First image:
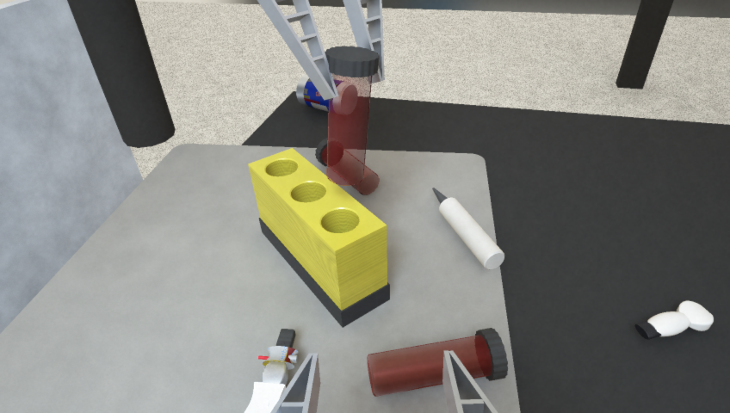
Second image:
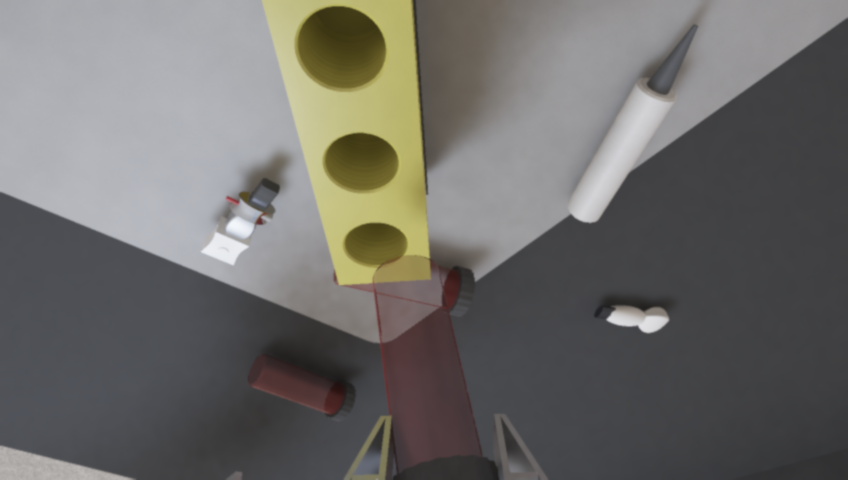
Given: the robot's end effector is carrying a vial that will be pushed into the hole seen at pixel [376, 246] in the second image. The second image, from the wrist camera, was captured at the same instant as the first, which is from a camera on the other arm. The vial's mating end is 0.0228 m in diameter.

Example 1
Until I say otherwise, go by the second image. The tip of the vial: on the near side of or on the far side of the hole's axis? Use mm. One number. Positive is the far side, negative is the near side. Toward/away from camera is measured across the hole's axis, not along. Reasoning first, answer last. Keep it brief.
The second image: tip at (405, 275), hole at (376, 246)
The first image: tip at (345, 177), hole at (340, 219)
Let g be the gap along the axis, d the offset away from the second image's camera, and s the offset to the right in the second image
s ≈ 10.5 mm
In the second image it looks 9.5 mm out along the axis: 0.74 g + 0.67 d - 0.02 s = 9.5
In the first image it looks 25.9 mm out along the axis: 0.78 g - 0.57 d + 0.25 s = 25.9
Solving: g = 22.4 mm, d = -10.2 mm
Final answer: -10.2

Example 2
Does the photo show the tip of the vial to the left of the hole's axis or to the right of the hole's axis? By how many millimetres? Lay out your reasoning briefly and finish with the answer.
Tip at (405, 275), hole at (376, 246)
Gap along the axis ≈ 22.4 mm
Pushed straight in, it lands at (404, 227)
Its miss has a component of 28.3 px right
Scale that way ≈ 2.7 px/mm
Offset = 28.3 / 2.7 = 10.5 mm
Final answer: 10.5 mm right
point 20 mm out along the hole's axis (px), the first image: (337, 193)
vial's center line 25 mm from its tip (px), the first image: (347, 140)
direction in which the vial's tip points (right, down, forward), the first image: [-0.07, 0.83, 0.56]
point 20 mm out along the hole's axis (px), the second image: (375, 287)
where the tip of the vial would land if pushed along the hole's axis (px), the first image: (347, 206)

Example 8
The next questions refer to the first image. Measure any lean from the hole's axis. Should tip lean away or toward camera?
away

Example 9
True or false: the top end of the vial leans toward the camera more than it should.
False

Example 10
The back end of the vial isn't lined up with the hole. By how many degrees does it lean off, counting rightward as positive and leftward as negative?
+7°

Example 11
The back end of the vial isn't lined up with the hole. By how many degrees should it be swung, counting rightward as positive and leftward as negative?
-7°
